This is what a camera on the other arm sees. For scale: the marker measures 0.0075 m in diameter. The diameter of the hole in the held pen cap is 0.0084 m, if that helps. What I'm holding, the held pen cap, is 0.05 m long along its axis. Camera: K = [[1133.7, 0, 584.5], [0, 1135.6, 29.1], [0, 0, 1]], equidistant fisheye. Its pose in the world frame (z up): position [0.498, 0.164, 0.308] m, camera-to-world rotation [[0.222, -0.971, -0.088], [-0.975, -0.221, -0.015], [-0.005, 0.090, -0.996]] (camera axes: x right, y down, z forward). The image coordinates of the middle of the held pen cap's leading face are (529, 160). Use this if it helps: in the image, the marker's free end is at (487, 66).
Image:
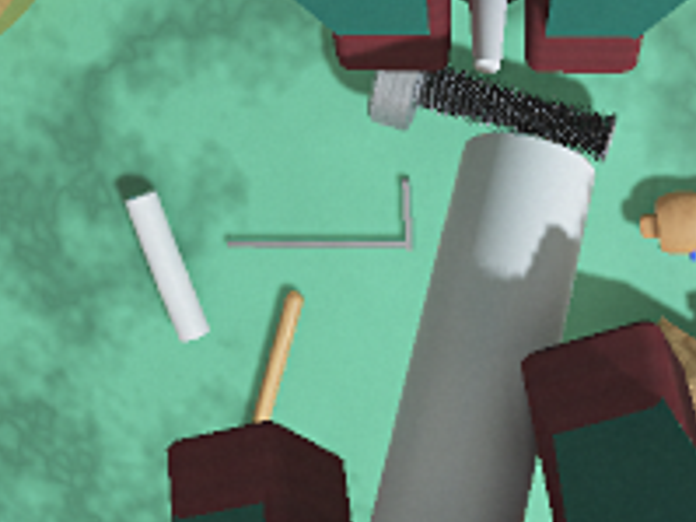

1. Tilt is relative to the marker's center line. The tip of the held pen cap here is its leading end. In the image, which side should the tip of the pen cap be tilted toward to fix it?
Left

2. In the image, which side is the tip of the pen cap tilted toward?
Right

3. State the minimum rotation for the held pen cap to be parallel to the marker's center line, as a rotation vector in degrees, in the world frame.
[7, 6, 10]

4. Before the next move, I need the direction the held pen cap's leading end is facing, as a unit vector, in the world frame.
[0.83, 0.00, -0.56]

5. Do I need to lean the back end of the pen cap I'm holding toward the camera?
Yes.

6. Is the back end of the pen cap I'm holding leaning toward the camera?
No.
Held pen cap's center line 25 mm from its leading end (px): (462, 456)
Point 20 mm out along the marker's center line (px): (485, 286)
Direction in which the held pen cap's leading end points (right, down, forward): [0.19, -0.85, 0.49]
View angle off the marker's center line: 58°
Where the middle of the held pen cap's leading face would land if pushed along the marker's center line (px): (528, 72)
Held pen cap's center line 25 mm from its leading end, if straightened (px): (535, 459)
